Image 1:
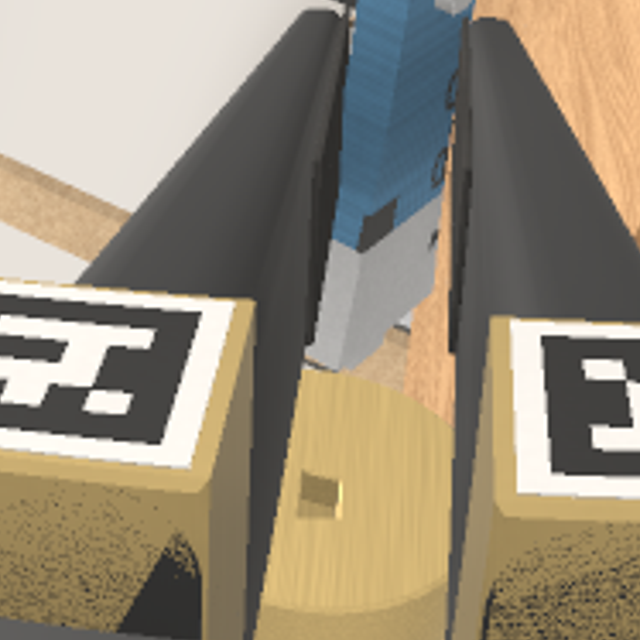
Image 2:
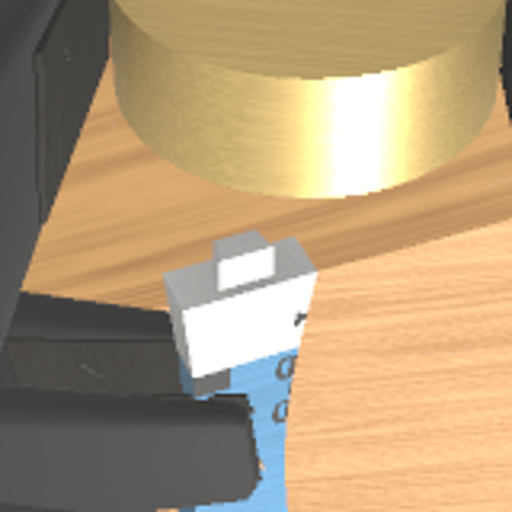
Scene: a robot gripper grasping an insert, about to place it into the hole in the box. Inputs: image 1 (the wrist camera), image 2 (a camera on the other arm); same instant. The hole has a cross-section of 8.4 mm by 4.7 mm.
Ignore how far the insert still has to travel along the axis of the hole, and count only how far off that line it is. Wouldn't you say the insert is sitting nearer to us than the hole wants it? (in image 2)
No

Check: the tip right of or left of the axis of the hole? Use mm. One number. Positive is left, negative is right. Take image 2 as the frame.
+5

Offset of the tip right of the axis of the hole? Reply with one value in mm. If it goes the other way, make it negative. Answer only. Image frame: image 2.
-5

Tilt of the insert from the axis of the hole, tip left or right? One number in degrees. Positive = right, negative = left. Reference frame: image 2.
+1

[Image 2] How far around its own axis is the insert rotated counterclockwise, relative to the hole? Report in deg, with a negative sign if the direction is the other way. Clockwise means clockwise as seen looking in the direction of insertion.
-33

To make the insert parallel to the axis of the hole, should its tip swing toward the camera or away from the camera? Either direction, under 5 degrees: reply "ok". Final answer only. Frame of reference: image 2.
ok
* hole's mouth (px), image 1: (320, 495)
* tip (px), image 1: (352, 350)
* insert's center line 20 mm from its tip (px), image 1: (380, 208)
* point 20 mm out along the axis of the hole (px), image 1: (342, 377)
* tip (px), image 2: (240, 244)
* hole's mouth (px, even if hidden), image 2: (281, 72)
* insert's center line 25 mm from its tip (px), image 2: (237, 372)
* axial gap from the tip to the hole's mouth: 28 mm
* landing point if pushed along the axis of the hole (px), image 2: (240, 67)
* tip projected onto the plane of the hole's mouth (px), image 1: (319, 523)

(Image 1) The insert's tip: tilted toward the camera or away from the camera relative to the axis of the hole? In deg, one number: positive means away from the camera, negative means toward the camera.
+1
